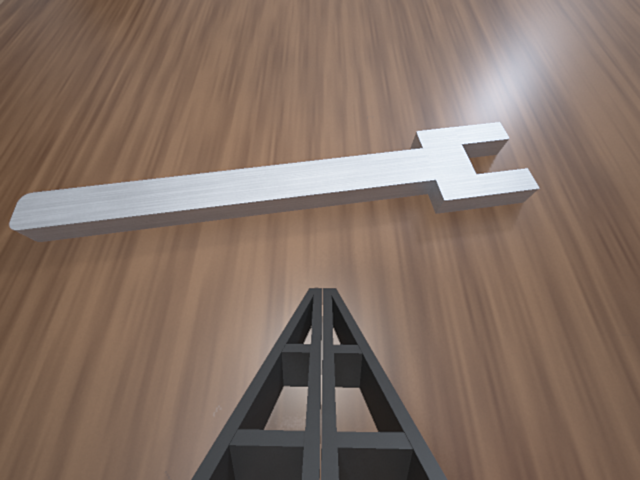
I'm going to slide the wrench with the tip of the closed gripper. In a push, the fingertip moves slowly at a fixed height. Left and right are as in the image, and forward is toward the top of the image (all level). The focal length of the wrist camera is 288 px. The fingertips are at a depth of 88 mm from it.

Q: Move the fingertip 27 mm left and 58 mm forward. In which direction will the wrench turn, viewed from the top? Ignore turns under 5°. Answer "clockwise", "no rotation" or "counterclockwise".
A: clockwise
